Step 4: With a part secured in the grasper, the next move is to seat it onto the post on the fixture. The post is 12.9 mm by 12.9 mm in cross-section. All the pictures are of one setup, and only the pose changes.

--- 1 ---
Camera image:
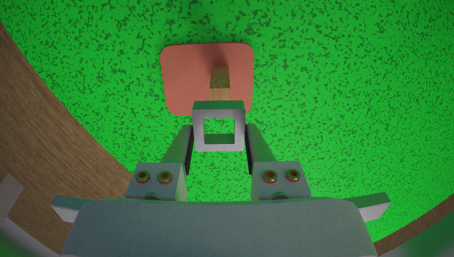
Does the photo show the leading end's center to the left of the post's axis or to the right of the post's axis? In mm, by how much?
0.0 mm
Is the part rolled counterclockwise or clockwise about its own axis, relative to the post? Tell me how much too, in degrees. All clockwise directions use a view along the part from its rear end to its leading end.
0 degrees
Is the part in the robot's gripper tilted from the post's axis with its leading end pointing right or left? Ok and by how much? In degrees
0 degrees
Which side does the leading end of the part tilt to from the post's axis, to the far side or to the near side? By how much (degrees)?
0 degrees
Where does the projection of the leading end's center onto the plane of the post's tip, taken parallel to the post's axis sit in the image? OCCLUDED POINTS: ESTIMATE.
(219, 97)

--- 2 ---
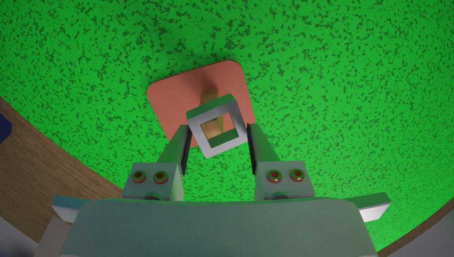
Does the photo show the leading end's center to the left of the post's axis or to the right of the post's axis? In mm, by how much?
Right, 3.6 mm
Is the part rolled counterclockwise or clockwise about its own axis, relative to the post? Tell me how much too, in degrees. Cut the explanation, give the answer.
Counterclockwise, 3 degrees
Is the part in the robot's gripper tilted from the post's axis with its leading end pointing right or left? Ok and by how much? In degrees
Left, 12 degrees
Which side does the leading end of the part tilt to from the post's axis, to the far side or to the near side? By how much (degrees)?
Far side, 4 degrees
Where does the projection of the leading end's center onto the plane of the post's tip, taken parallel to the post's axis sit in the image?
(216, 115)

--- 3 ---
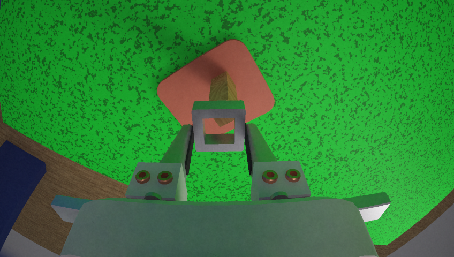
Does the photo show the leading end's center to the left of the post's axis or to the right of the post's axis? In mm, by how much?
Left, 2.3 mm
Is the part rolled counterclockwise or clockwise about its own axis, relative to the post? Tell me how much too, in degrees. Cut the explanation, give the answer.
Clockwise, 30 degrees
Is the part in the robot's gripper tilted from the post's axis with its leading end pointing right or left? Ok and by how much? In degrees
0 degrees
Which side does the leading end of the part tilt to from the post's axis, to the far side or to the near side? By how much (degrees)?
0 degrees
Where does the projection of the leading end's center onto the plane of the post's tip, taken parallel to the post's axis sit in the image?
(219, 114)

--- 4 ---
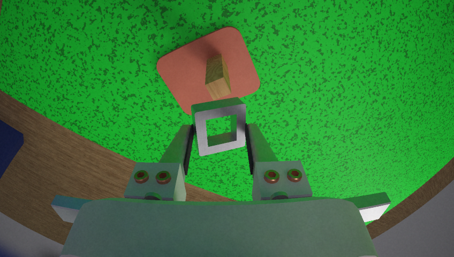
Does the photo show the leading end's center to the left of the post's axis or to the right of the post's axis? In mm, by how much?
Left, 1.7 mm
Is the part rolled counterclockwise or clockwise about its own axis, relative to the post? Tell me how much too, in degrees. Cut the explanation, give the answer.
Clockwise, 23 degrees
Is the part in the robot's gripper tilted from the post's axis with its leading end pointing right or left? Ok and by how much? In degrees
Left, 16 degrees
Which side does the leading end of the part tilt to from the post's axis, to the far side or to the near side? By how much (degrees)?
Far side, 8 degrees
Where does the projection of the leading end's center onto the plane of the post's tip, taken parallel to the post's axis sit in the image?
(215, 90)

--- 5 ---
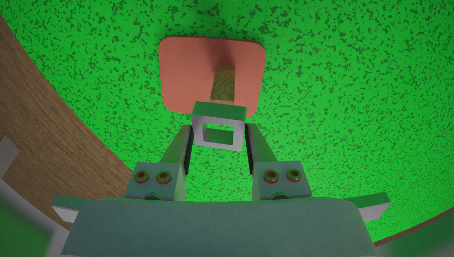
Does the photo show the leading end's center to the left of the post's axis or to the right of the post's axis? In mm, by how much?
Right, 0.4 mm
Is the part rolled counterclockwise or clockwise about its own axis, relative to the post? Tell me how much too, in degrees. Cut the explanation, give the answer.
Counterclockwise, 2 degrees
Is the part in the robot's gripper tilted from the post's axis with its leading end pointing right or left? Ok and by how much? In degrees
Right, 5 degrees
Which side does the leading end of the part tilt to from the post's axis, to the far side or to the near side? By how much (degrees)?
Near side, 11 degrees
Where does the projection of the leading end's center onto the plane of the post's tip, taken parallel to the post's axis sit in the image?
(222, 110)

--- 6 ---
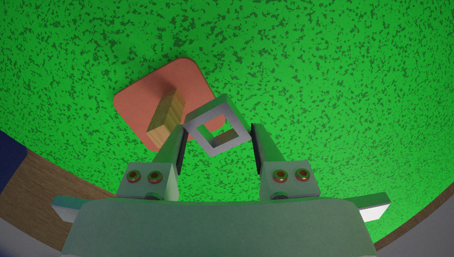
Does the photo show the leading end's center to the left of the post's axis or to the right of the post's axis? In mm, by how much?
Right, 29.1 mm
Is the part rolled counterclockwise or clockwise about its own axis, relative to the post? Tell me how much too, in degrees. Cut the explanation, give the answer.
Counterclockwise, 7 degrees
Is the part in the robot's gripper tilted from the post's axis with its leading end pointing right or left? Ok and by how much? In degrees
Right, 2 degrees
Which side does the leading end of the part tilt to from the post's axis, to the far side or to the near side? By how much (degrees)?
Near side, 1 degree
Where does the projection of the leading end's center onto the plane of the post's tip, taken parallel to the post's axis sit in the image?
(218, 119)

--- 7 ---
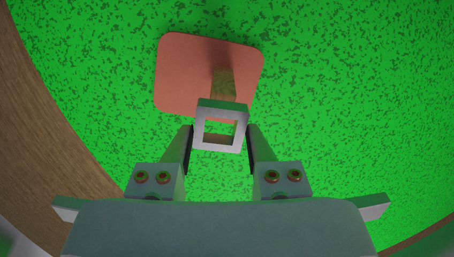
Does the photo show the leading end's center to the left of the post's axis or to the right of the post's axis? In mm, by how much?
Left, 1.1 mm
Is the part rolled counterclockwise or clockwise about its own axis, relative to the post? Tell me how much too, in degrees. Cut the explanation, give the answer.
Counterclockwise, 3 degrees
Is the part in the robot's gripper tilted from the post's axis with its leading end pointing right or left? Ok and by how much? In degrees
Left, 1 degree
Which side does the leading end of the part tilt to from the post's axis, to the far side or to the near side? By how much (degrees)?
0 degrees
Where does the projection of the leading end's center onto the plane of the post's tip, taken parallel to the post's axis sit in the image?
(219, 114)

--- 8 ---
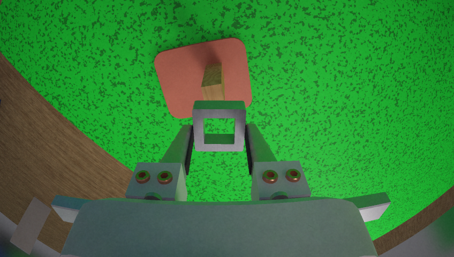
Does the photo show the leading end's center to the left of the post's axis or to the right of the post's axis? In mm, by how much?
Right, 4.4 mm
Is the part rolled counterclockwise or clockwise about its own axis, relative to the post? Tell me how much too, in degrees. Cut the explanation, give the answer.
Clockwise, 10 degrees
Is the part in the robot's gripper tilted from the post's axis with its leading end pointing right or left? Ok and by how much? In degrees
0 degrees
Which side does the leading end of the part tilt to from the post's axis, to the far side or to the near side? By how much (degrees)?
0 degrees
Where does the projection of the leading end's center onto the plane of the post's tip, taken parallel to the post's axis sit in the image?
(219, 96)
